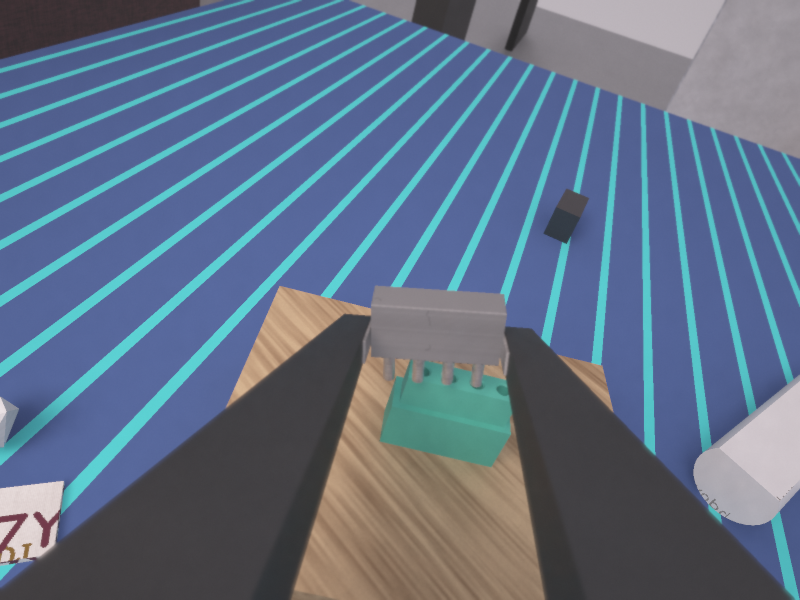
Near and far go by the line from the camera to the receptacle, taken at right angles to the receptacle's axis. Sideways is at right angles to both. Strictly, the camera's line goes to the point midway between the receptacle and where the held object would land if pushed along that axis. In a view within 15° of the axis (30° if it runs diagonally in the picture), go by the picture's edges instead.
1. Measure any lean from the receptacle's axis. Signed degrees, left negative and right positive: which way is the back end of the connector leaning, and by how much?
-13°

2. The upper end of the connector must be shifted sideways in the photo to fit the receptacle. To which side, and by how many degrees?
Right, 13°

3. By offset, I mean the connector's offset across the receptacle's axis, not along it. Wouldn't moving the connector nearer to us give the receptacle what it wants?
No

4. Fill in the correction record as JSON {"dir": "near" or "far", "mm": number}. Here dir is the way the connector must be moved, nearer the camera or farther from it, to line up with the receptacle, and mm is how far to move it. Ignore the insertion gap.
{"dir": "far", "mm": 8.1}

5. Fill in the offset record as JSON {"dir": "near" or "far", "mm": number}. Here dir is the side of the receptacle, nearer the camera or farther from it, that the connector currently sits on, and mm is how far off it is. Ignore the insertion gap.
{"dir": "near", "mm": 8.1}

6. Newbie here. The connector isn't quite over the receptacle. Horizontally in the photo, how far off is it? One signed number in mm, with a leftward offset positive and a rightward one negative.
+8.1 mm

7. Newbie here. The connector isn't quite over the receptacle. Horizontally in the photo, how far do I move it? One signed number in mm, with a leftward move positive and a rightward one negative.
-8.1 mm

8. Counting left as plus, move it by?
-8.1 mm

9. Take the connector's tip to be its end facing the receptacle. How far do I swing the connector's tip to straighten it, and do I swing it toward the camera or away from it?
2°, away from the camera

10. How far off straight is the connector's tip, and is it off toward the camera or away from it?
2°, toward the camera

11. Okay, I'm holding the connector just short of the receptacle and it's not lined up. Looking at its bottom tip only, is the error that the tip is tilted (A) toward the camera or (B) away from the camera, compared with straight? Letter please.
A
